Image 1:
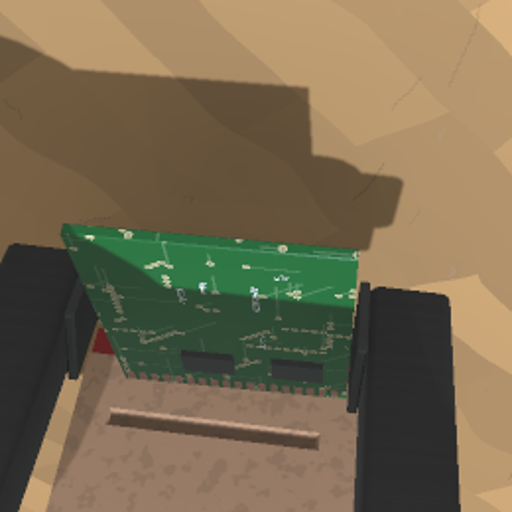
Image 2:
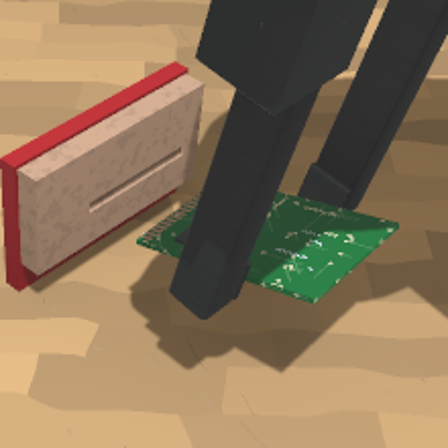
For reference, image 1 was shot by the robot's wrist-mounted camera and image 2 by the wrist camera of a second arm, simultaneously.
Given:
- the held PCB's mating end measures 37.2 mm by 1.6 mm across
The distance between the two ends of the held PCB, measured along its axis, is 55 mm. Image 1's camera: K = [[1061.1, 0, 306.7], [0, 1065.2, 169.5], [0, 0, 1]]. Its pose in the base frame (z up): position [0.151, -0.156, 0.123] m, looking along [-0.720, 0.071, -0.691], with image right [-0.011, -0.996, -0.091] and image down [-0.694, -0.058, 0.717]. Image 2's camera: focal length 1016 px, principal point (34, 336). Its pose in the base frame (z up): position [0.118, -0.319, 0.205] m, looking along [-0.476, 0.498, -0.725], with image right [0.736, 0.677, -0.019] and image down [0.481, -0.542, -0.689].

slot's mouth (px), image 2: (138, 178)
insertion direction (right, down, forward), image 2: [-0.67, -0.53, 0.52]
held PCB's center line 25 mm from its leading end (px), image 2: (255, 231)
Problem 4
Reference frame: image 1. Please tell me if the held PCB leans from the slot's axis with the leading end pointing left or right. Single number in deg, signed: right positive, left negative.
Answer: 5
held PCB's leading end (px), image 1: (236, 384)
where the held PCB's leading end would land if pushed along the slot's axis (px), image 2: (128, 177)
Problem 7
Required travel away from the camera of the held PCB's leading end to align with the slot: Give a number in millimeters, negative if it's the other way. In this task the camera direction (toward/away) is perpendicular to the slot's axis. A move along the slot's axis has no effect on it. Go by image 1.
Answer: 3
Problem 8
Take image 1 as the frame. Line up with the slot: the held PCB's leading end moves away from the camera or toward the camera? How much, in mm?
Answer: 3 mm away
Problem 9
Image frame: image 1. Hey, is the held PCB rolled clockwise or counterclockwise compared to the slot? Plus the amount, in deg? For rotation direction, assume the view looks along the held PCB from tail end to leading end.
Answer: 0°
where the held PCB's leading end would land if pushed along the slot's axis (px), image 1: (233, 442)
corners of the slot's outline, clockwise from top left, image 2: (90, 203), (183, 146), (182, 154), (90, 210)
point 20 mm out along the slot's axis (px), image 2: (190, 210)
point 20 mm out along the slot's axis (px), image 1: (214, 368)
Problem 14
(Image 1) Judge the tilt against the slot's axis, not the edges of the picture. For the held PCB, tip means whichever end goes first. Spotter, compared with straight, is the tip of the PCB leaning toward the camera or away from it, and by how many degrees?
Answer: Away from the camera, 14°
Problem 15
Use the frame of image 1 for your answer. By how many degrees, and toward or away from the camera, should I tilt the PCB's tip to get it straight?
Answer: 14 degrees, toward the camera.
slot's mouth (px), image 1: (213, 428)
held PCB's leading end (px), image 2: (180, 209)
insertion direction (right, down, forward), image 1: [-0.08, 0.69, 0.72]
